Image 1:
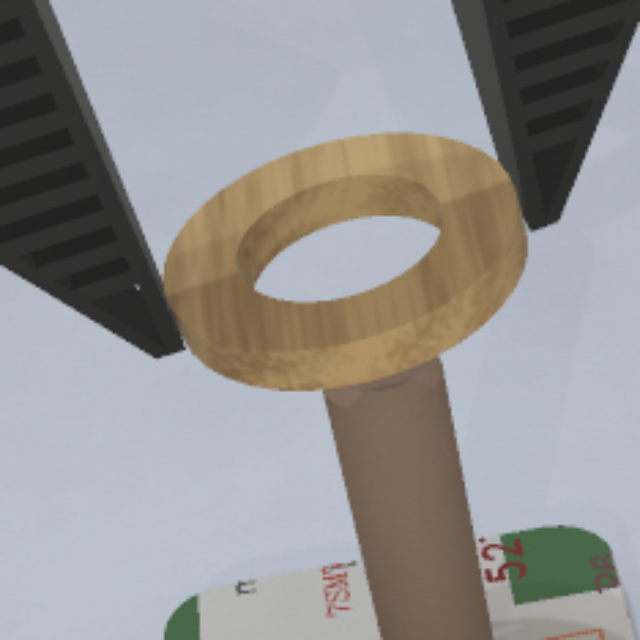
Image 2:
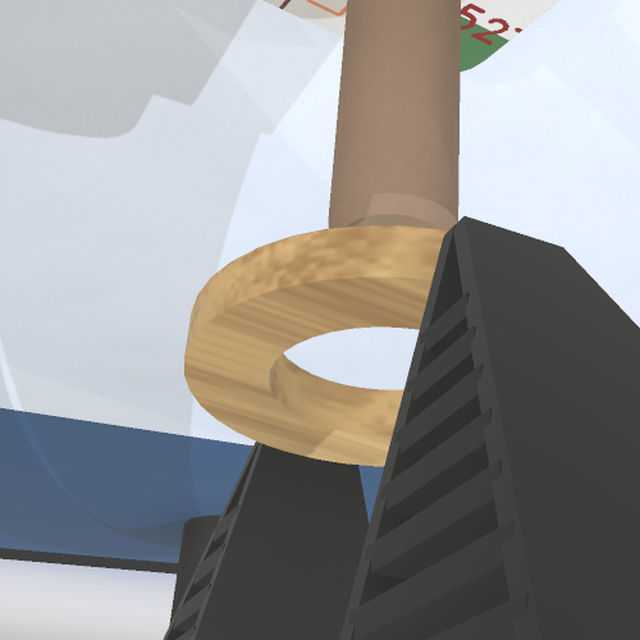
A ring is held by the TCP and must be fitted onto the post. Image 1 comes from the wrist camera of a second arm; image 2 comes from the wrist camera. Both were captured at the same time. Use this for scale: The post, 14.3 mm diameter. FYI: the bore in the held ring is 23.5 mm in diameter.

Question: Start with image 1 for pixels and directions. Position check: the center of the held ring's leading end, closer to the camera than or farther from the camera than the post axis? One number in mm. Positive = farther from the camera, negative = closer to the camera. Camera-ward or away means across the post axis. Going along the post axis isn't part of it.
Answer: -0.5

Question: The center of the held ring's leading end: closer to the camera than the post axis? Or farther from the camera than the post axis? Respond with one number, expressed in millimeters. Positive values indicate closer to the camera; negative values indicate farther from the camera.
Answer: 0.5

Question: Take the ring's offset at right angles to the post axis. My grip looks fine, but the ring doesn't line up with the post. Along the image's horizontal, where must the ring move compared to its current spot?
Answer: To the right of it.

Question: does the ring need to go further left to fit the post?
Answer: no

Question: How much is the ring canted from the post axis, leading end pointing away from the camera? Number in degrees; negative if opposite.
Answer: 2

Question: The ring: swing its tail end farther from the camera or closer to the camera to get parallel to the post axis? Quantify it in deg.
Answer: 2° farther
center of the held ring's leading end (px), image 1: (353, 277)
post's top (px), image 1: (379, 363)
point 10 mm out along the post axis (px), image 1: (364, 289)
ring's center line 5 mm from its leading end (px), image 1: (341, 240)
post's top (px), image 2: (392, 240)
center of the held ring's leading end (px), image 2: (387, 337)
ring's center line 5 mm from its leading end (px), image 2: (387, 381)
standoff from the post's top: 12.0 mm
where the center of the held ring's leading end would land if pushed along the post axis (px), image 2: (392, 235)
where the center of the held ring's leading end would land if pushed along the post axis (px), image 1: (372, 367)

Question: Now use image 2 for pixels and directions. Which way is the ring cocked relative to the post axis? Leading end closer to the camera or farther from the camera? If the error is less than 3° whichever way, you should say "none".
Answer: farther
